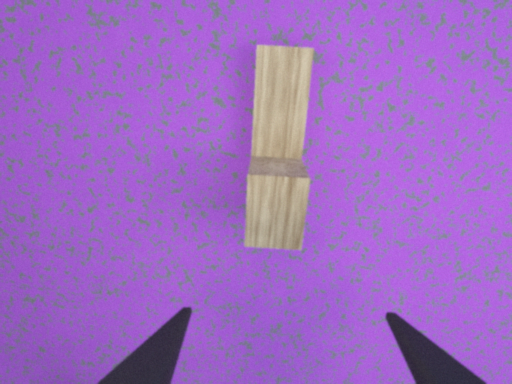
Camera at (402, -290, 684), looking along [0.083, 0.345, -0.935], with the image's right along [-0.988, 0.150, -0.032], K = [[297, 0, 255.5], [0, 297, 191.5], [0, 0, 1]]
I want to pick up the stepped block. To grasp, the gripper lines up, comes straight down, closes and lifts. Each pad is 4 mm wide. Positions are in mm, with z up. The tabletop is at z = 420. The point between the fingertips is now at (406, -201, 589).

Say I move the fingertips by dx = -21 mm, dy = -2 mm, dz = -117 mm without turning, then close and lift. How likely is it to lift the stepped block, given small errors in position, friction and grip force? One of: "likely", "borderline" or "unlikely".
unlikely

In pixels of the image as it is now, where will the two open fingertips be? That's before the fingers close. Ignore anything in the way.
(253, 195) and (355, 196)

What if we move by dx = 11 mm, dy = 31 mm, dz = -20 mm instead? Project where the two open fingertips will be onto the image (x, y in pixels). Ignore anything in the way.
(193, 331) and (347, 335)

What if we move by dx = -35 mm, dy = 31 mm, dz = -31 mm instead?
(281, 308) and (430, 311)
